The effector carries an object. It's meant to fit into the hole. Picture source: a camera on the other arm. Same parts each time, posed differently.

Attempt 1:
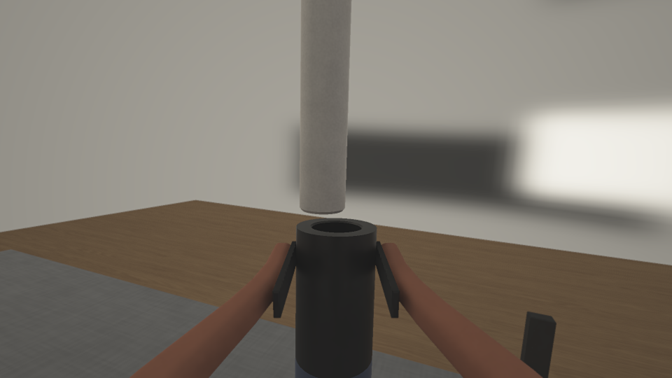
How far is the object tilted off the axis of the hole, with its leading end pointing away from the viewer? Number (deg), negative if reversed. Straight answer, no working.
+3
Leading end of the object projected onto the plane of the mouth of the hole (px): (321, 228)
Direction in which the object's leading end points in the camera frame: [-0.03, 0.99, 0.16]
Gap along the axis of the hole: 7 mm

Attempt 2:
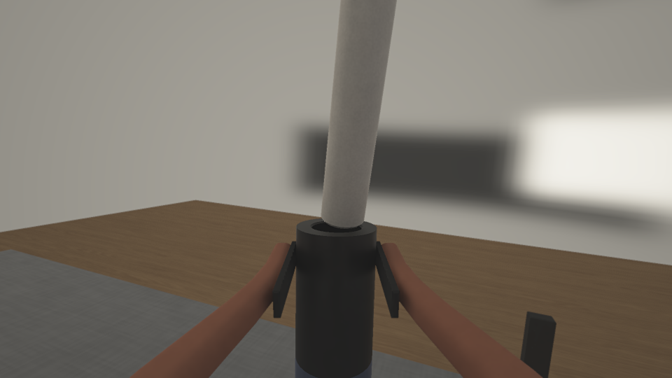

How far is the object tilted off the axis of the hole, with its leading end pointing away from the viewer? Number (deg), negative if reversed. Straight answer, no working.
+15
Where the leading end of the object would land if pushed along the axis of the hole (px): (342, 225)
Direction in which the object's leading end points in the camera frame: [-0.10, 0.93, 0.36]
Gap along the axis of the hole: 2 mm

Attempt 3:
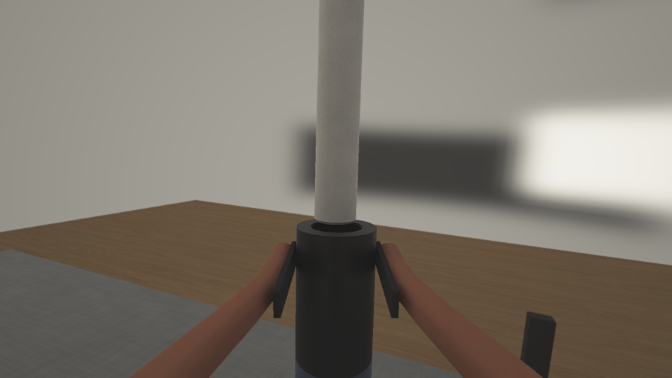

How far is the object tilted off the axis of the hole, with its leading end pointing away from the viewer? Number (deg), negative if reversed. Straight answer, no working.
0
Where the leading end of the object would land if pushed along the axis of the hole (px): (335, 222)
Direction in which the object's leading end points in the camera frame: [-0.03, 0.99, 0.11]
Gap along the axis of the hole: 1 mm

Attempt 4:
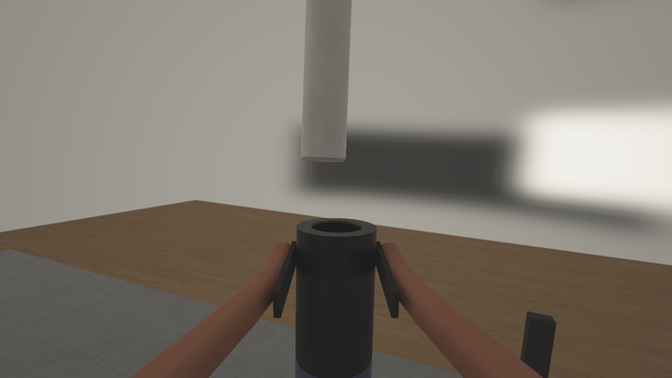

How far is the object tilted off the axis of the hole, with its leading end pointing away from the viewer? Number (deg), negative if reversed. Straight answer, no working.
-3
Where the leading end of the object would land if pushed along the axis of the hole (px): (322, 225)
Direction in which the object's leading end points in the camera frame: [-0.04, 1.00, 0.05]
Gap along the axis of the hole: 24 mm

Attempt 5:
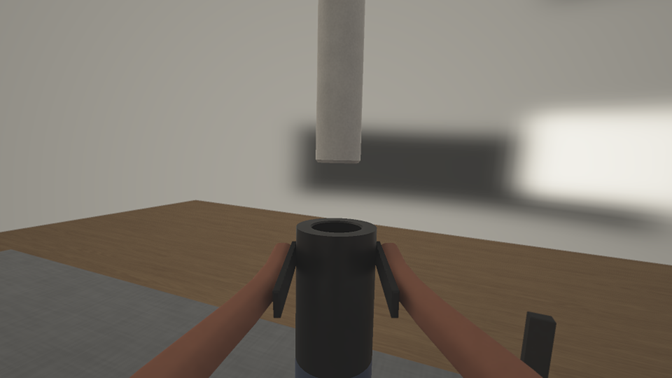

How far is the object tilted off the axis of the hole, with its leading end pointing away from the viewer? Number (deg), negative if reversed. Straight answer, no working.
0
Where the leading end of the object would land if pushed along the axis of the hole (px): (336, 226)
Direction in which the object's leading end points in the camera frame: [-0.02, 0.99, 0.11]
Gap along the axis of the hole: 23 mm

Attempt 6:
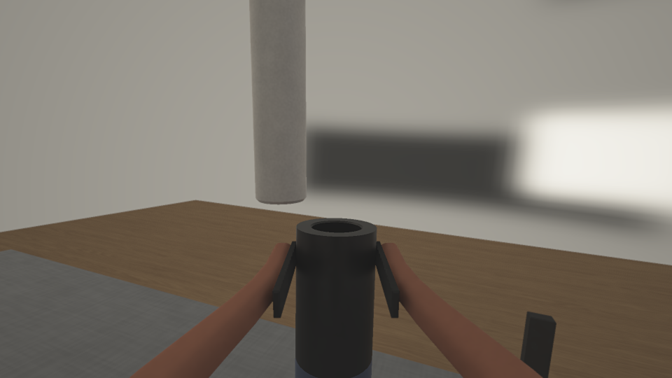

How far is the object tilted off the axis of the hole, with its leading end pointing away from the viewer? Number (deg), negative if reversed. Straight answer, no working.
+3
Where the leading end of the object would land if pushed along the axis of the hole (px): (281, 234)
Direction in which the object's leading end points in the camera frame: [-0.01, 0.99, 0.16]
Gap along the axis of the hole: 11 mm

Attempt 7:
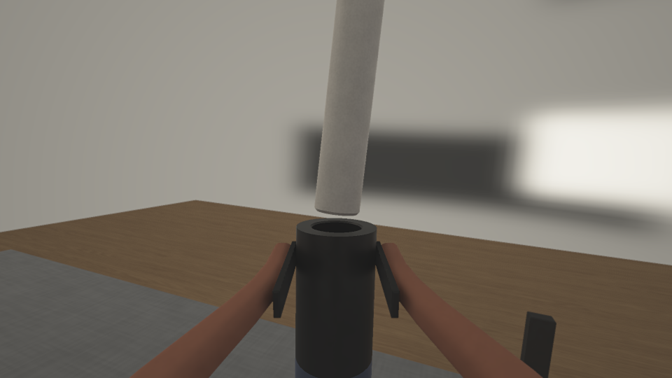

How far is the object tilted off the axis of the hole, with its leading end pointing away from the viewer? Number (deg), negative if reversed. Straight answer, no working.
-2
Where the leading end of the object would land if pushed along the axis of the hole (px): (336, 228)
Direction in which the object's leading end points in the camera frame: [-0.11, 0.99, 0.07]
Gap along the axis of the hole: 6 mm

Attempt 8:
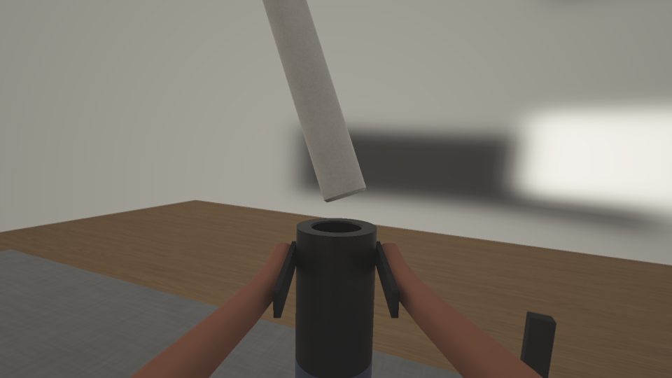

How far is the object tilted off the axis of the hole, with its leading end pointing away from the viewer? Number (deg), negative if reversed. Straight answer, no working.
-9
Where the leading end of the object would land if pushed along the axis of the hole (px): (345, 226)
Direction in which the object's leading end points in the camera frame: [0.30, 0.95, -0.06]
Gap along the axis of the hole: 11 mm
